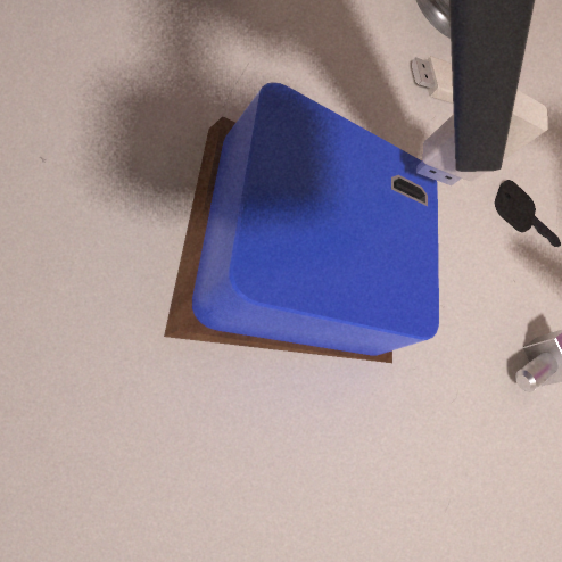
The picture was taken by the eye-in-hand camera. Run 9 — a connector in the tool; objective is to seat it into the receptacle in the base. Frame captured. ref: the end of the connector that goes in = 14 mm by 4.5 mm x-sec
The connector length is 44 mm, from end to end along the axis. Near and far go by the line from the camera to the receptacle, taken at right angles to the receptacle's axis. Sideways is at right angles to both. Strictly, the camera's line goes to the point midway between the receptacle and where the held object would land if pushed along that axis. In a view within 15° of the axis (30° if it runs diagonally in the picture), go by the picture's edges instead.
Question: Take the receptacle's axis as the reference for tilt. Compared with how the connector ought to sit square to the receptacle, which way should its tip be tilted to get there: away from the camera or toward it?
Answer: Toward it
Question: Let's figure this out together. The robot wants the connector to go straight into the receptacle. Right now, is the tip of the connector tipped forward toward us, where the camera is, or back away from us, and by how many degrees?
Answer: Back away from us, 11 degrees.
